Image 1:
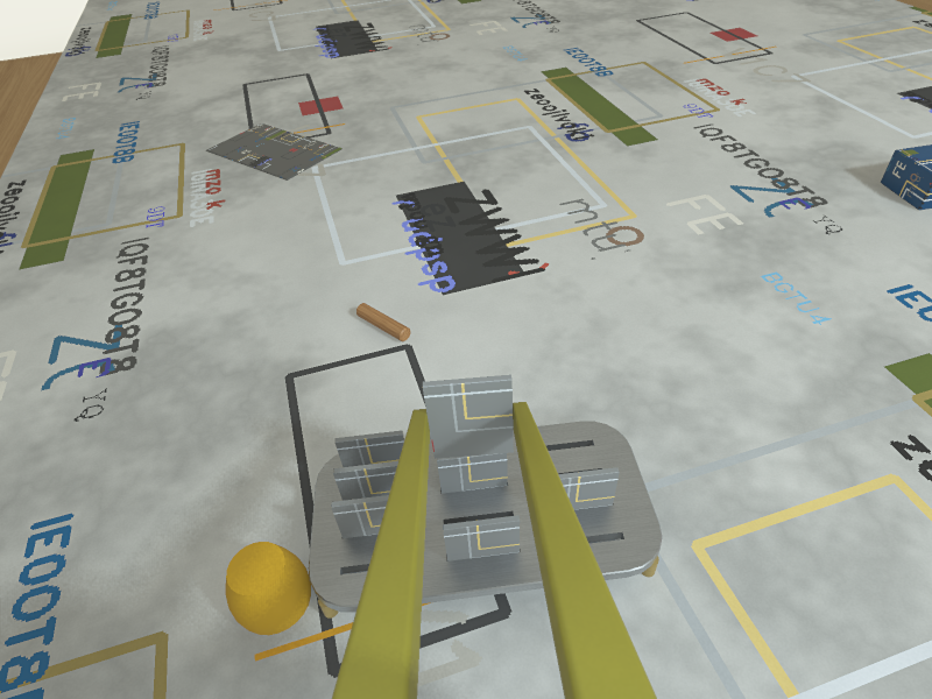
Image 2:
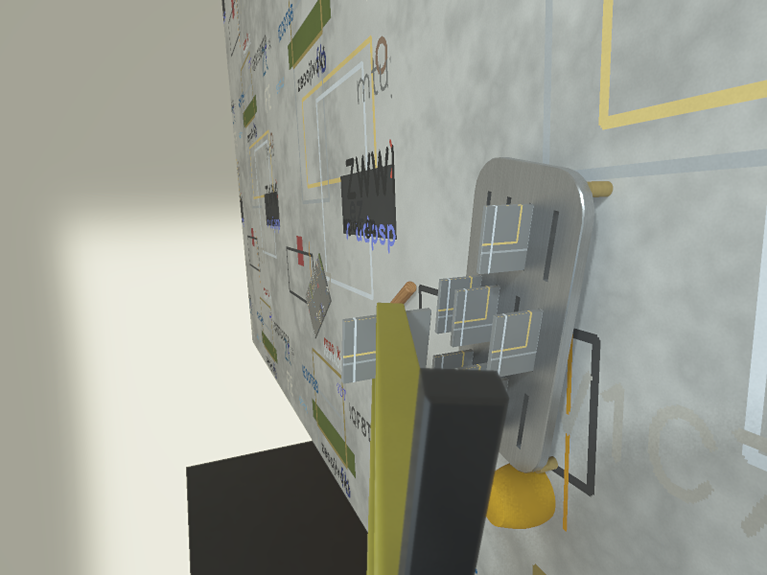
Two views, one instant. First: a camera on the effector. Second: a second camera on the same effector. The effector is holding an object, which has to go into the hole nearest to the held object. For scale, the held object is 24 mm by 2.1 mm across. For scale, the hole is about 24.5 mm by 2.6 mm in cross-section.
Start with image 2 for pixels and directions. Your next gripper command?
Turn the object 3.2 deg anticlockwise, as seen from its tail end. Then slide it straight in.
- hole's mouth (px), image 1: (478, 518)
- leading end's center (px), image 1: (473, 453)
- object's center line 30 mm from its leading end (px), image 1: (467, 385)
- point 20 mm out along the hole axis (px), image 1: (476, 485)
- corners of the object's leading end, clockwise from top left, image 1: (434, 453), (512, 447), (513, 452), (434, 459)
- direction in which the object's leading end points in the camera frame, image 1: [0.06, 0.71, 0.70]
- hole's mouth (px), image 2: (513, 326)
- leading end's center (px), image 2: (427, 339)
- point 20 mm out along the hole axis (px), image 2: (469, 332)
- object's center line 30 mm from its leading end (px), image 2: (348, 351)
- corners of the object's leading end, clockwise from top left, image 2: (429, 307), (431, 310), (426, 368), (423, 366)
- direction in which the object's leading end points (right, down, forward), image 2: [0.92, -0.12, 0.36]
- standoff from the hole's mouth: 37.4 mm
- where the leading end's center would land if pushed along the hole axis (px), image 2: (514, 326)
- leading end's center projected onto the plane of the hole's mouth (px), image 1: (478, 518)
